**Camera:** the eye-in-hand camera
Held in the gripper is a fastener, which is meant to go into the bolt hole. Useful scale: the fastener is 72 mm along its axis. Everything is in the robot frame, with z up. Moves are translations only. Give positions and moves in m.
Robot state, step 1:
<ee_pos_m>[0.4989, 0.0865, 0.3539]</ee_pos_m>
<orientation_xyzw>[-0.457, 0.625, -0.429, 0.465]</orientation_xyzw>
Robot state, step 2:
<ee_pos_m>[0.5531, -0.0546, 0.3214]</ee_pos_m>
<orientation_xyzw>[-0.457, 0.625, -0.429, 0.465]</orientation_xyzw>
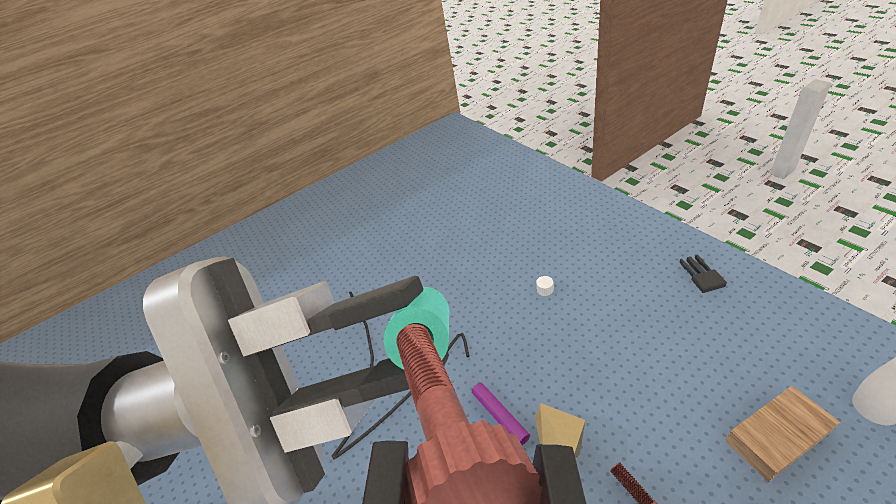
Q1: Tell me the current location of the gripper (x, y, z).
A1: [0.5531, -0.0546, 0.3214]
